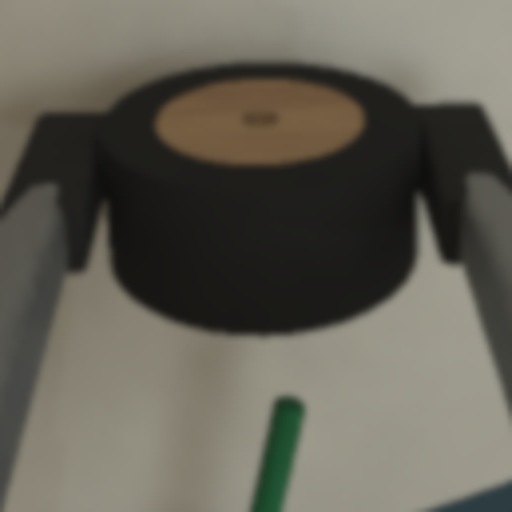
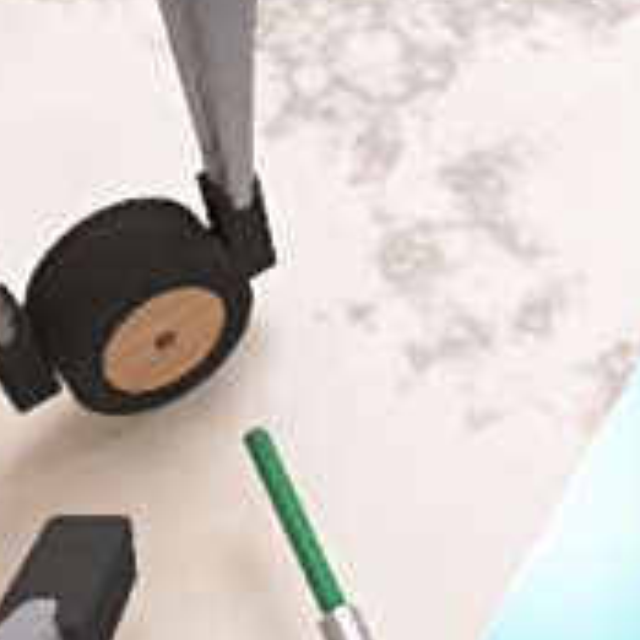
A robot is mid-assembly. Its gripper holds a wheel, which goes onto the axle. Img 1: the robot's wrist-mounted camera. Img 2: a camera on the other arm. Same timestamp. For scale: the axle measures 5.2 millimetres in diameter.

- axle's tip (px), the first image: (290, 403)
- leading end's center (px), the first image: (263, 250)
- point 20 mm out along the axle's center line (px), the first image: (315, 296)
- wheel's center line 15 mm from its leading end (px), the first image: (260, 154)
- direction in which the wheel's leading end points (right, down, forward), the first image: [0.03, 0.95, 0.32]
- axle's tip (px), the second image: (254, 432)
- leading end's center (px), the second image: (165, 341)
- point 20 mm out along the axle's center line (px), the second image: (218, 354)
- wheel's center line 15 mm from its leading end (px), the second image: (130, 295)
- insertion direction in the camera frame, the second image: [0.41, 0.80, -0.44]
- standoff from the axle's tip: 27 mm
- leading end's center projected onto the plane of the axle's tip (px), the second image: (211, 447)
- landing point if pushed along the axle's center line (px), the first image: (233, 399)
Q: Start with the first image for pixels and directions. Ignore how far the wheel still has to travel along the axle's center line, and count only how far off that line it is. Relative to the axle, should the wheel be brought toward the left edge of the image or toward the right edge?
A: It should be brought toward the right edge.
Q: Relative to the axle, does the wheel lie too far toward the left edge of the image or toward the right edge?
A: It lies too far toward the left edge.
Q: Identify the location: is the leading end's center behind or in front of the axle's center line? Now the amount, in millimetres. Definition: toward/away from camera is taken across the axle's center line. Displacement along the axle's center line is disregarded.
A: 2 mm in front
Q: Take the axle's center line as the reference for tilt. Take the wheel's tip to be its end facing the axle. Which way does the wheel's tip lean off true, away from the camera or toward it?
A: Toward
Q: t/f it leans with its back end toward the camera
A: false
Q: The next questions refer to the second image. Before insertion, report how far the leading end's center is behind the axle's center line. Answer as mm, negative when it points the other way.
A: -2
